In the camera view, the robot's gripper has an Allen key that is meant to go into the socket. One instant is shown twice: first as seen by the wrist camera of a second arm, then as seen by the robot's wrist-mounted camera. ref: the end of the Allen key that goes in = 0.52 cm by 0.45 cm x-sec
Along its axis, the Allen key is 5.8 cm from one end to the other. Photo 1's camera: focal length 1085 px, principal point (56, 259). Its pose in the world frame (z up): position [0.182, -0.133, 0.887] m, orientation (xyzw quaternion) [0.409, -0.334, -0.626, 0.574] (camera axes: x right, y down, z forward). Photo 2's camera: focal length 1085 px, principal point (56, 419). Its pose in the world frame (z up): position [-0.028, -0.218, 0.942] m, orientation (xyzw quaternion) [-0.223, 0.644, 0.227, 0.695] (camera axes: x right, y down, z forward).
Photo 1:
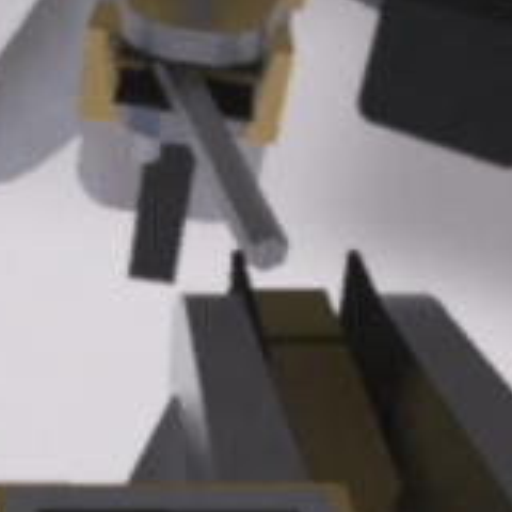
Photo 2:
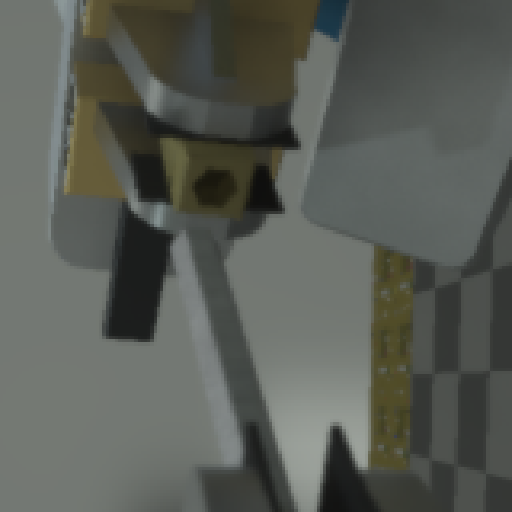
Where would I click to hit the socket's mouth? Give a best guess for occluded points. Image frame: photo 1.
(272, 329)
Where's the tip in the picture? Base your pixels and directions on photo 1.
(268, 255)
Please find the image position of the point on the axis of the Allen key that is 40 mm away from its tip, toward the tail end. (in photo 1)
(184, 88)
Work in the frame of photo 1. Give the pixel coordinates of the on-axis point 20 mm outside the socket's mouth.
(242, 220)
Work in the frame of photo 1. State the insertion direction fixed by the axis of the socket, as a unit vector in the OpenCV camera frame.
[-0.02, 0.51, -0.86]
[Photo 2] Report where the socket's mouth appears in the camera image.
(215, 188)
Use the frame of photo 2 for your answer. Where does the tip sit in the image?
(193, 244)
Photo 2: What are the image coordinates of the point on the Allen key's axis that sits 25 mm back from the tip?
(238, 409)
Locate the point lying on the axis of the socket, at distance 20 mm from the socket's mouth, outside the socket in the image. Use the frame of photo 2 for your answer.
(236, 265)
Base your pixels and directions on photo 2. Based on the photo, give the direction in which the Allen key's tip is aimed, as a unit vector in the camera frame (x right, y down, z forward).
[-0.08, -0.72, 0.69]
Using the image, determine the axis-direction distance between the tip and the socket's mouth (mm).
23 mm
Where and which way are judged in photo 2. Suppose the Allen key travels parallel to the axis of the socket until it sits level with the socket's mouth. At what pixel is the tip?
(174, 156)
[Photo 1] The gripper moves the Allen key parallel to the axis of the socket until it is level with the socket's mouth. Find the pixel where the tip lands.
(307, 383)
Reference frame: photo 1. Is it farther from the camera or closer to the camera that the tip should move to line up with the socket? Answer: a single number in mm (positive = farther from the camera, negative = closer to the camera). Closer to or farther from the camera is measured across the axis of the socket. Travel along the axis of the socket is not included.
-7
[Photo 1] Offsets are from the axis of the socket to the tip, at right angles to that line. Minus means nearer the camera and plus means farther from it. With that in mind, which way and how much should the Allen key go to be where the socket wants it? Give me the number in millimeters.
-7 mm
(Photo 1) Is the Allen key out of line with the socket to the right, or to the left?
right
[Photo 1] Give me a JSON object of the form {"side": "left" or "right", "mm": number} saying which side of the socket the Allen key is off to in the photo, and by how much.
{"side": "right", "mm": 2}
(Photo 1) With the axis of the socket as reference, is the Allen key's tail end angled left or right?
left
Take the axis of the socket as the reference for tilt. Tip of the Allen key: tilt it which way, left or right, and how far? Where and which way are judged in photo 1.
6° to the left
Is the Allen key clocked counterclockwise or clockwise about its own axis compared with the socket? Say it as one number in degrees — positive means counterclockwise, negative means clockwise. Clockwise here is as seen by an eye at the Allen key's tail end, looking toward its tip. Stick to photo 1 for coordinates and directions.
6
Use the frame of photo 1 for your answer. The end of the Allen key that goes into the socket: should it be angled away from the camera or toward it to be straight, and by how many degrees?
Toward the camera, 8°
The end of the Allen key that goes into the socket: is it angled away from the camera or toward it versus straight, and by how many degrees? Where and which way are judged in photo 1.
Away from the camera, 8°
